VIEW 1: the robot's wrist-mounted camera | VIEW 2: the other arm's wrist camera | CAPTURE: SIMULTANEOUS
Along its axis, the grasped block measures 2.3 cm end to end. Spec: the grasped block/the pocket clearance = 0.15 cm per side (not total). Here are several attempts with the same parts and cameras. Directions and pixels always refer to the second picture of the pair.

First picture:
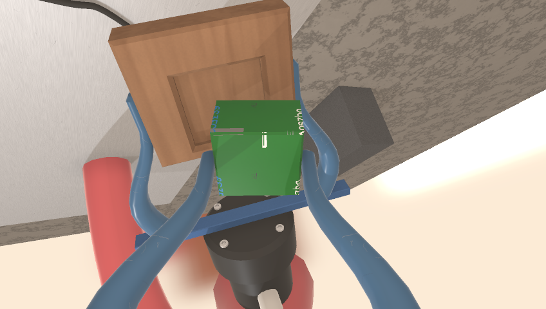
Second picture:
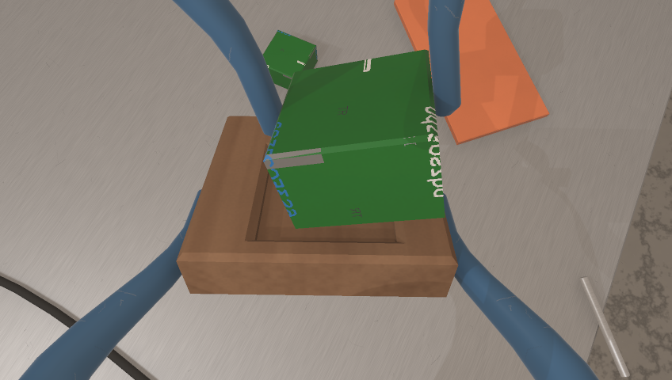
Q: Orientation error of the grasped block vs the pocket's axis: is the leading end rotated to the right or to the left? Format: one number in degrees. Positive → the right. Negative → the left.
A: +14.4
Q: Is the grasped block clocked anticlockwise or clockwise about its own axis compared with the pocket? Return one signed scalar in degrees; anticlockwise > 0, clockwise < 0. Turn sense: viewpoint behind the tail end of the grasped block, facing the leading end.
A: -5.8
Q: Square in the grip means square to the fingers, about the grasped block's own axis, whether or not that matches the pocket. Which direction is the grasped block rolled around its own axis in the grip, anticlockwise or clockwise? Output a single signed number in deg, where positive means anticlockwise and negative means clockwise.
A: 0.0
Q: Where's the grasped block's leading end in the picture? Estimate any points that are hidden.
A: x=371, y=174

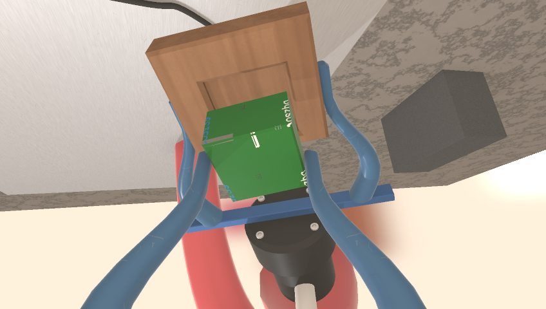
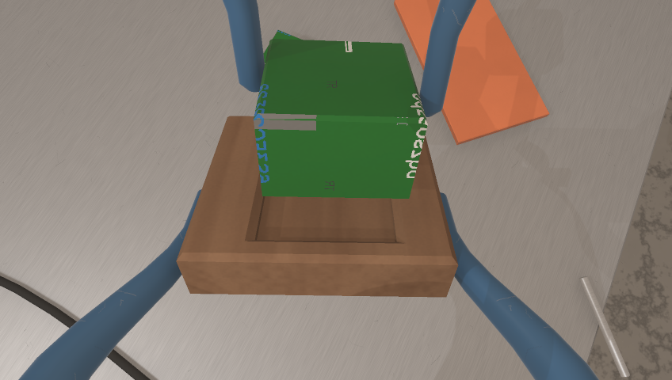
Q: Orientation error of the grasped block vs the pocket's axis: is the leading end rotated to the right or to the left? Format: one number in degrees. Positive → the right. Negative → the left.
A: -1.9
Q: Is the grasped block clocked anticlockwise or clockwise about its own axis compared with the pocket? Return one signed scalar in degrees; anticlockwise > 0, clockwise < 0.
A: +1.8
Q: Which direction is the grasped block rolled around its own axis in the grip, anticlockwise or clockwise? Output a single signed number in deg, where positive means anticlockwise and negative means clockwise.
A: +15.3
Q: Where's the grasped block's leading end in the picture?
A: x=334, y=153

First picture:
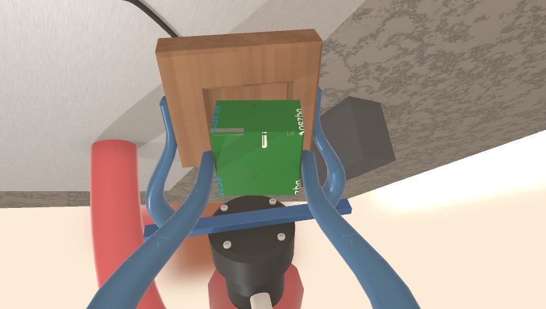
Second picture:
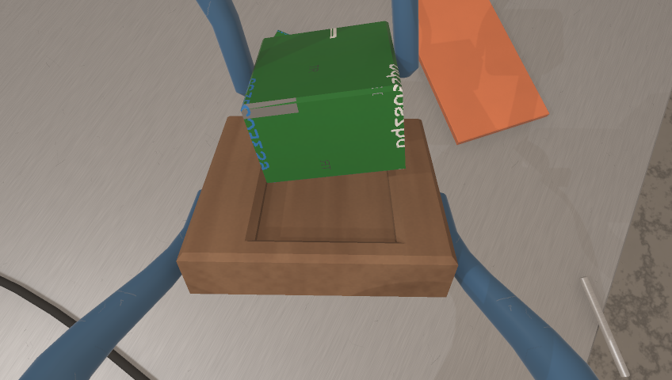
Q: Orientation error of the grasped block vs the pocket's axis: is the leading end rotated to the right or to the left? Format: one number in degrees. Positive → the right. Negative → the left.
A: +9.2
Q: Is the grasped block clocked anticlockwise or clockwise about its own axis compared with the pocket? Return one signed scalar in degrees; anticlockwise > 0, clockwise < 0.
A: 0.0
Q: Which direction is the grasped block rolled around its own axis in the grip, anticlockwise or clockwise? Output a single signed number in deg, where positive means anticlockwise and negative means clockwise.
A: 0.0
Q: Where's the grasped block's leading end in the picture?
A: x=336, y=136

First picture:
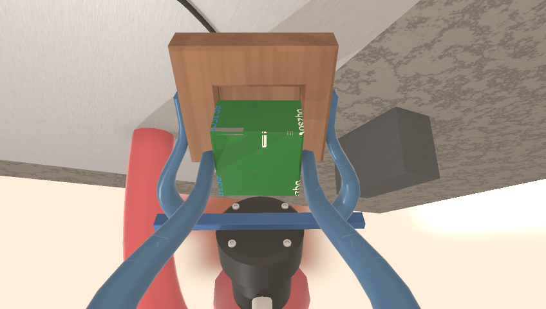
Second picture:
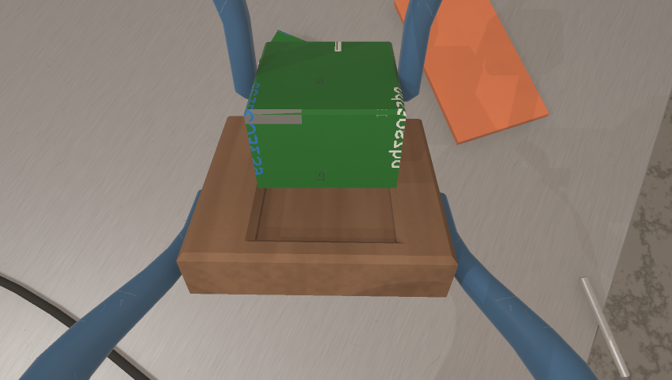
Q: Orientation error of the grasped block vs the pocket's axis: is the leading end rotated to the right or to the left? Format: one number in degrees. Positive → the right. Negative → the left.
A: +1.1
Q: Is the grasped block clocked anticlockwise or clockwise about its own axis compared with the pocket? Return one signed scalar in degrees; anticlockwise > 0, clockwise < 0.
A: 0.0
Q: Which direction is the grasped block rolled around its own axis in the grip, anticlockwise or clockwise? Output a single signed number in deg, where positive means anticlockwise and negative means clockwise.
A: 0.0
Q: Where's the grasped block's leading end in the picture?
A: x=328, y=147

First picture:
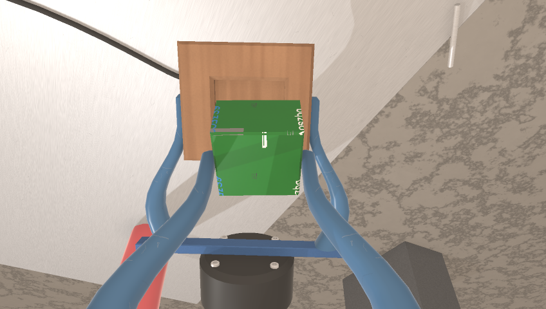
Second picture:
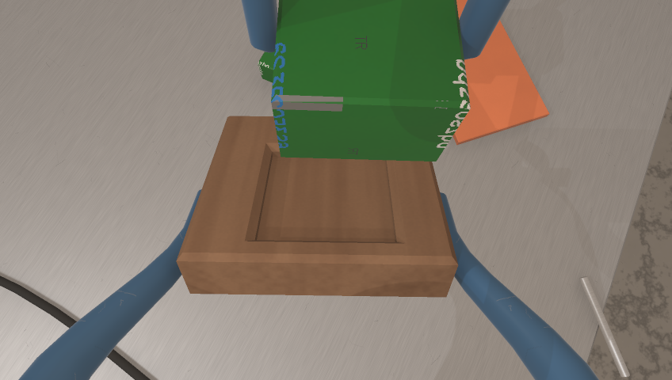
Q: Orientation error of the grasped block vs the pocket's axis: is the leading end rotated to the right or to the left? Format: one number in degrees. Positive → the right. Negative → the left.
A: -2.7
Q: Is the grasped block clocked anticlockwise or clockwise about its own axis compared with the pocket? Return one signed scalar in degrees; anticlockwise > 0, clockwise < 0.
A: +0.8
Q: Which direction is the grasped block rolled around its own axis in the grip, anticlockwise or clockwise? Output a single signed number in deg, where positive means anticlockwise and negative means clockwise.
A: 0.0
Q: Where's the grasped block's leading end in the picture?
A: x=357, y=95
